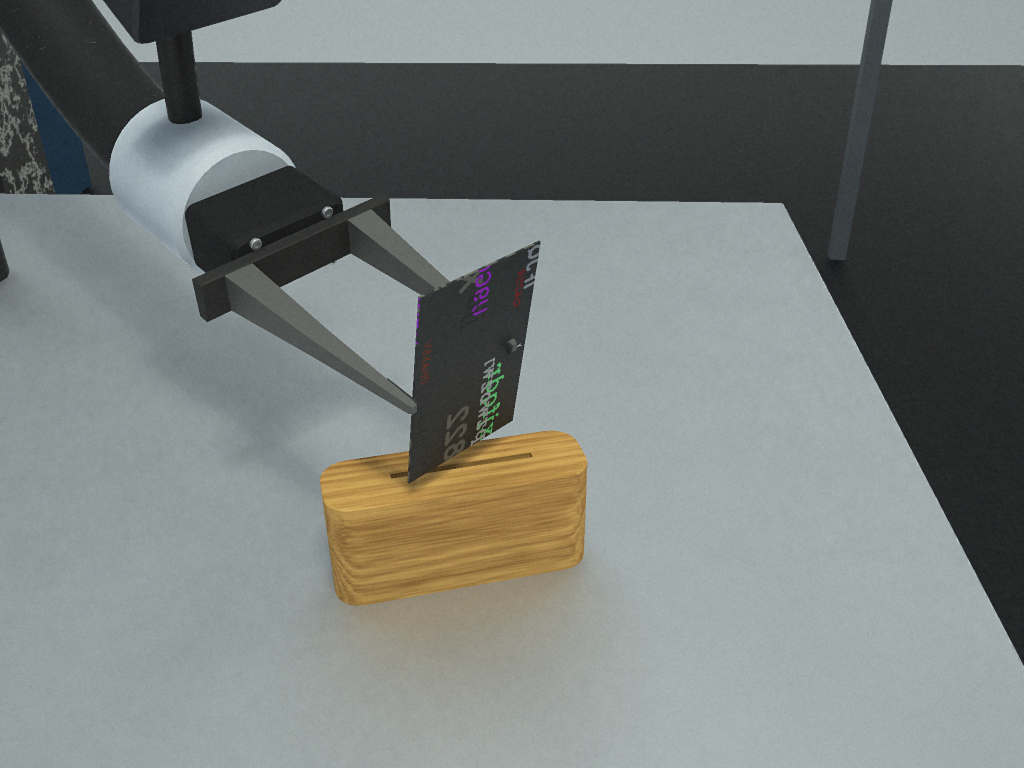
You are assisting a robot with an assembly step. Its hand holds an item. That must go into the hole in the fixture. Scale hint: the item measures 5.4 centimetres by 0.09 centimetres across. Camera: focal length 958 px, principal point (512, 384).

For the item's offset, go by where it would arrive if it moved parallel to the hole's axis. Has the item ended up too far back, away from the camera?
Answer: No
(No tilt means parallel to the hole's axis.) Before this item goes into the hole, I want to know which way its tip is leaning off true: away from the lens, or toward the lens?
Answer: Away from the lens
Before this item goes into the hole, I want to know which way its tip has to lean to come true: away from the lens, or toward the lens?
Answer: Toward the lens
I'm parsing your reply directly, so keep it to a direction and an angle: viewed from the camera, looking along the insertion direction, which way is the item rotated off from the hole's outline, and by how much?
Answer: counterclockwise 31.0°
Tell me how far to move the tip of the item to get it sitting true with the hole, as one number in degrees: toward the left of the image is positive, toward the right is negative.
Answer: -6.1°
